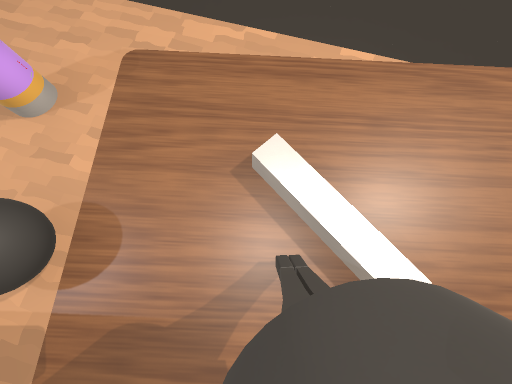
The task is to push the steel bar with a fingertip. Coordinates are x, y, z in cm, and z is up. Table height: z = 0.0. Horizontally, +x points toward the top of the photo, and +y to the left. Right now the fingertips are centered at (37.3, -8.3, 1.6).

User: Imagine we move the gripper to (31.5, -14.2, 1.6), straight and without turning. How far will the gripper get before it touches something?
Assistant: All the way

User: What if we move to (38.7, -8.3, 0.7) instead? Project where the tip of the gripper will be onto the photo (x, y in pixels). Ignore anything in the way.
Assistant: (285, 242)

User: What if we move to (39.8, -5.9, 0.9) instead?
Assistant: (255, 228)

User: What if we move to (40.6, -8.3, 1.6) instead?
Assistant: (286, 217)

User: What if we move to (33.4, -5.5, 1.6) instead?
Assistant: (250, 318)
